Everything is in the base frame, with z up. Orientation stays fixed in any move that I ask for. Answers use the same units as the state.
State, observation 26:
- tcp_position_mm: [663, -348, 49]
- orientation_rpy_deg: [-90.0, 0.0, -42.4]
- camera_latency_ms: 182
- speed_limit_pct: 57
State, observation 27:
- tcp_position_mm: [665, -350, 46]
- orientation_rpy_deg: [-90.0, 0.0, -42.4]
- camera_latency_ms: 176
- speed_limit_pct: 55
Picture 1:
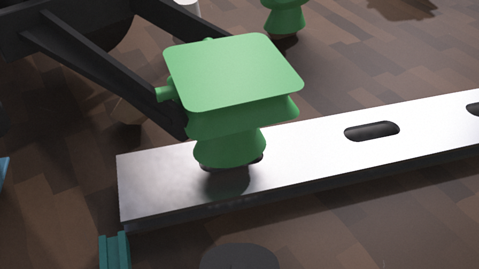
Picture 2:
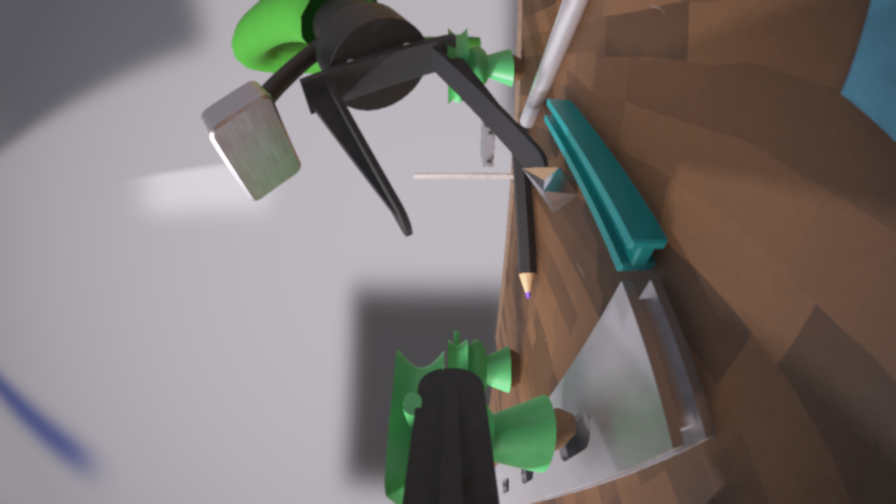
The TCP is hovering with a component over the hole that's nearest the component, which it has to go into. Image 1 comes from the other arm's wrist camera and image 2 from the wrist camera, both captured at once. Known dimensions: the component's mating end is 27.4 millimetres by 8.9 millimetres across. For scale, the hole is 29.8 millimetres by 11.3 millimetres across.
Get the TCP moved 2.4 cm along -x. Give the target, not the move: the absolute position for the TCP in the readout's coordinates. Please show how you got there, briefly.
Now at [665, -350, 46]
Move by [-24, 0, 0]
x: 665 - 24 = 641
y: -350 + 0 = -350
z: 46 + 0 = 46
Final answer: [641, -350, 46]

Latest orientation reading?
[-90.0, 0.0, -42.4]

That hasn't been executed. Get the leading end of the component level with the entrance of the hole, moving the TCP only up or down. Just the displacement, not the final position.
[0, 0, -2]
